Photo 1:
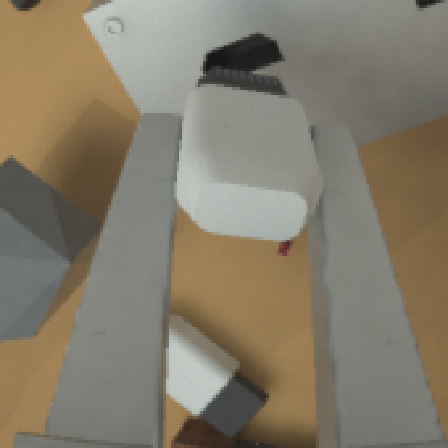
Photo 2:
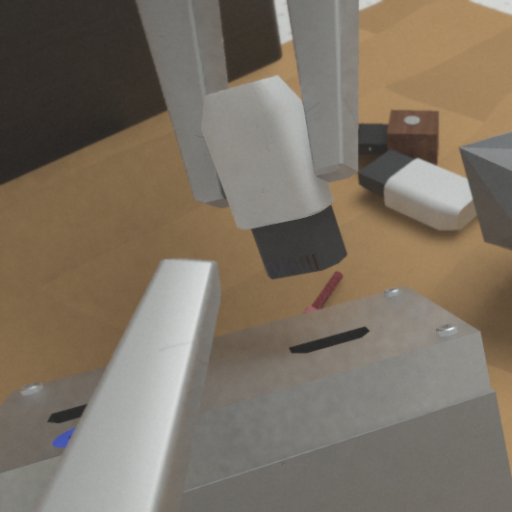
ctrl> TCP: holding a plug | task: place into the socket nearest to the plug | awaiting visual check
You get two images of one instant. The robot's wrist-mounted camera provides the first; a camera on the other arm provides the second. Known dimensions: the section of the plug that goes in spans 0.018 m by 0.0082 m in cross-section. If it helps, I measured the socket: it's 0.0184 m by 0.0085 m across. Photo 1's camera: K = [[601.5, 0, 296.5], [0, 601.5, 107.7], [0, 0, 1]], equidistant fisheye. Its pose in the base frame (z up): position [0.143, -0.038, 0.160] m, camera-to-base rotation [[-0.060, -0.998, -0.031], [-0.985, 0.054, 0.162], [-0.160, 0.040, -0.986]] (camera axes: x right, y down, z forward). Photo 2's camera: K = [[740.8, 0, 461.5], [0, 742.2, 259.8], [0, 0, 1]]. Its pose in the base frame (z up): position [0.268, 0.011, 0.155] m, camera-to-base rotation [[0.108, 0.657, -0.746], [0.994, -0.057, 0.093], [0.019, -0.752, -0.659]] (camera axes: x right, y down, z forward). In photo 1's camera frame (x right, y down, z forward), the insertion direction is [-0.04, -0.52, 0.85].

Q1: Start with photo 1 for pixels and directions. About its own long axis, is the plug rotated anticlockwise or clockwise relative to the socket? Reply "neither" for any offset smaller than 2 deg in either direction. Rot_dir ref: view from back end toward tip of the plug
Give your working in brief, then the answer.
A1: Across its tip, its midline runs from (196, 83) to (286, 98)
Matched to the socket, that would run from (201, 108) to (284, 72)
So it's rolled about 35° clockwise
Answer: clockwise
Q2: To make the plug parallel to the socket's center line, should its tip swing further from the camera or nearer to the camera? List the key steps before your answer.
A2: Tip at (242, 90)
30 mm back along its center line: (247, 171)
If it were straight, that would be at (234, 187)
The difference has a component of 16.3 px nearer to the camera
At about 5.11 px/mm, that's 16.3 / 5.11 = 3.2 mm
Its back end leans asin(3.2 / 30) = 6° that way, so its tip points further from the camera
Answer: nearer
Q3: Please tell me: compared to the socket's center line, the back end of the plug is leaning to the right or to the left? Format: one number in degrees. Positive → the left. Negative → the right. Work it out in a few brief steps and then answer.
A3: Tip at (242, 90)
30 mm back along its center line: (247, 171)
If it were straight, that would be at (234, 187)
The difference has a component of 11.2 px to the right
At about 6.53 px/mm, that's 11.2 / 6.53 = 1.7 mm
Its back end leans asin(1.7 / 30) = 3° that way, so its tip points to the left
Answer: -3
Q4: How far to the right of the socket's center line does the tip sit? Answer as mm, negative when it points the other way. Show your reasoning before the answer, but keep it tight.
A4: Tip at (242, 90), socket at (239, 58)
Gap along the axis ≈ 17.9 mm
Pushed straight in, it lands at (245, 50)
Its miss has a component of 5.4 px to the right
Scale that way ≈ 4.48 px/mm
Offset = 5.4 / 4.48 = 1.2 mm
Answer: 1.2
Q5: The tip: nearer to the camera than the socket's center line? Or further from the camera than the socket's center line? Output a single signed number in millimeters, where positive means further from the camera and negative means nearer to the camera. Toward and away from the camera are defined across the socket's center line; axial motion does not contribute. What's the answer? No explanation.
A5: -2.1
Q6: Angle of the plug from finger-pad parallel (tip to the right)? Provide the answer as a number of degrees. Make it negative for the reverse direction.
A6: 0
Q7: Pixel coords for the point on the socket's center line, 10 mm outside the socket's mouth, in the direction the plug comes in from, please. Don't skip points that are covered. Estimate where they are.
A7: (237, 79)
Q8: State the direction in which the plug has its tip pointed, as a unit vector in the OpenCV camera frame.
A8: [-0.11, -0.43, 0.89]
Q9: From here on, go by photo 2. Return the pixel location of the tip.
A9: (304, 268)
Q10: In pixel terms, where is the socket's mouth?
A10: (330, 341)
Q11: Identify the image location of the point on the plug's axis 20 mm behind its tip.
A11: (274, 182)
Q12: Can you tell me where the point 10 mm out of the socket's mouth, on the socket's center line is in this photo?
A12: (320, 299)
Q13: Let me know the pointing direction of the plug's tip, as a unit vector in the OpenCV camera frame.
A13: [0.25, 0.92, 0.30]
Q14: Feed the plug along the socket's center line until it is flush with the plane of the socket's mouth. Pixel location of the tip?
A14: (322, 344)
